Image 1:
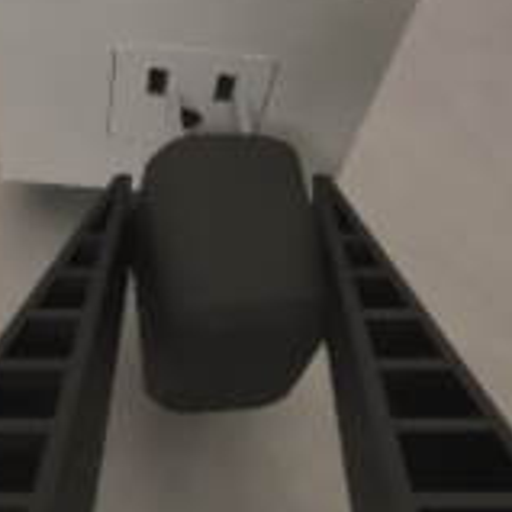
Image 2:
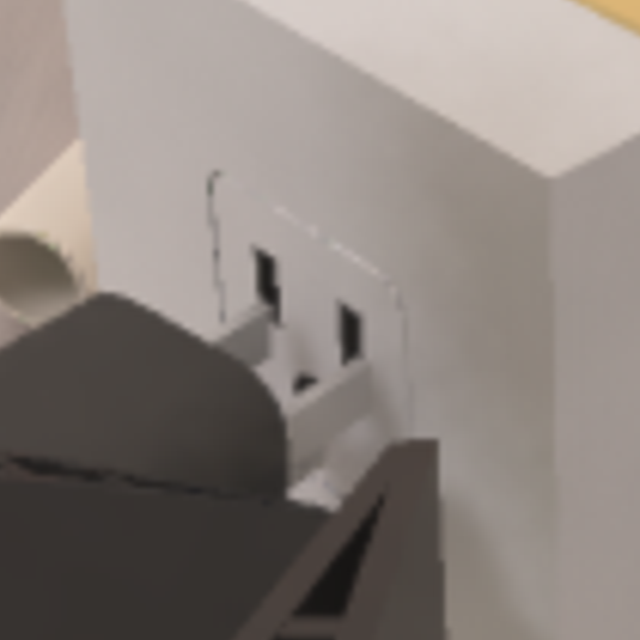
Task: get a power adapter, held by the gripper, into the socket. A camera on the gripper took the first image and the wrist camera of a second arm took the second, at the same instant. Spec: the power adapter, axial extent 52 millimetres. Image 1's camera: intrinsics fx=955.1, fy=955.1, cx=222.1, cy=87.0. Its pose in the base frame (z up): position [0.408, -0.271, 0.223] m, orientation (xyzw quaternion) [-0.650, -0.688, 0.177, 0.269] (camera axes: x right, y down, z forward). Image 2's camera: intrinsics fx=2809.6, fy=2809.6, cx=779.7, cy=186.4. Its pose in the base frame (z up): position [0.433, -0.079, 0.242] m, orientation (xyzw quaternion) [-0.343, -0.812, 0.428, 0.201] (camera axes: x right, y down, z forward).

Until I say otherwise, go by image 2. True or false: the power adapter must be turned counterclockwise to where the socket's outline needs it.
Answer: True

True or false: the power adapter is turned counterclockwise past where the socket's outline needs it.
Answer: False

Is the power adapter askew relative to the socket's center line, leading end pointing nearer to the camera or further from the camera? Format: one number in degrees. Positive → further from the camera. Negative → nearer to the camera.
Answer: 8.7

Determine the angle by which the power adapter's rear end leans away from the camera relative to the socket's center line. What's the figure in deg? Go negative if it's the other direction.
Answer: -8.7

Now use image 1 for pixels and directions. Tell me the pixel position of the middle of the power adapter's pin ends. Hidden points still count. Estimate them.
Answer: (197, 118)

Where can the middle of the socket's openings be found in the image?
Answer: (188, 101)

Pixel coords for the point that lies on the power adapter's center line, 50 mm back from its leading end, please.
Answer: (238, 363)

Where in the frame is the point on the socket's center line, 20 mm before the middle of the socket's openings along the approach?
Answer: (184, 191)

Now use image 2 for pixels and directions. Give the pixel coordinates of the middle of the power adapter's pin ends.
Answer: (314, 397)

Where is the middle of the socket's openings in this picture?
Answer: (312, 357)

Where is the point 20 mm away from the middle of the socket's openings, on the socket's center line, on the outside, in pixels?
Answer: (143, 447)

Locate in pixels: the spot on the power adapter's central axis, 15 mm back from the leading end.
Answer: (204, 469)

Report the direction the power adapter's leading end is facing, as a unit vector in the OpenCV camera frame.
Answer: [0.56, -0.39, 0.73]

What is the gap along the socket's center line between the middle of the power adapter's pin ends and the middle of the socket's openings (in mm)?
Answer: 1.7 mm

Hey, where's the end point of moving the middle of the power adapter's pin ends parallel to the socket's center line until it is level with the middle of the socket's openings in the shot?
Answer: (328, 390)

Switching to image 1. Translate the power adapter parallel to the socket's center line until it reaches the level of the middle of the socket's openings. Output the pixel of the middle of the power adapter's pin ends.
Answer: (197, 110)

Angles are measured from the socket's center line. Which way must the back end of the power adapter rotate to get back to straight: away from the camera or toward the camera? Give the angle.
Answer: Away from the camera, 2.7°

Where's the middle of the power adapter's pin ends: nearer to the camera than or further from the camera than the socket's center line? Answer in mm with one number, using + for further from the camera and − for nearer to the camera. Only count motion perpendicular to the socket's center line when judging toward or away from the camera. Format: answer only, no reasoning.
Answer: 3.1
